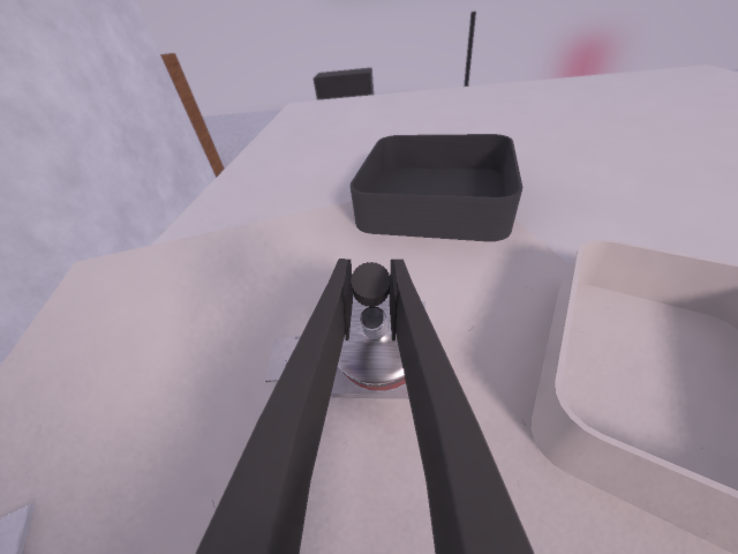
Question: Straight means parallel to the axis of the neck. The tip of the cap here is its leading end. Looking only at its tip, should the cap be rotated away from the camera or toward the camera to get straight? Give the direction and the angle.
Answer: Toward the camera, 5.9°
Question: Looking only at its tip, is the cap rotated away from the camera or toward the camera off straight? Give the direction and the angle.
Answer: Away from the camera, 5.9°
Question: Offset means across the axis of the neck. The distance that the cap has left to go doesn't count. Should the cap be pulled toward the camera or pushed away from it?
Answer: pulled
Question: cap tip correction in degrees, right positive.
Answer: 4.7
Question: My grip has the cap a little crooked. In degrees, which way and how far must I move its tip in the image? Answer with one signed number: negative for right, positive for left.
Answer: -4.7°
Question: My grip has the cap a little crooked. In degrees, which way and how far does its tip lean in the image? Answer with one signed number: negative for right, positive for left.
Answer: 4.7°
